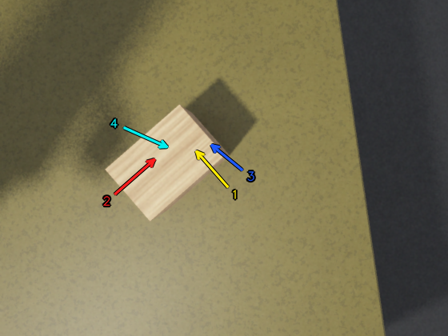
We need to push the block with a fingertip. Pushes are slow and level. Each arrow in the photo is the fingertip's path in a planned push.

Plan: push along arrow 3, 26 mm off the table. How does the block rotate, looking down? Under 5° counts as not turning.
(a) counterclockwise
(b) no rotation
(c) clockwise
a

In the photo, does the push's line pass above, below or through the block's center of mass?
Above it

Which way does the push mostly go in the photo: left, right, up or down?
left

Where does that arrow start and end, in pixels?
From (241, 169) to (212, 145)
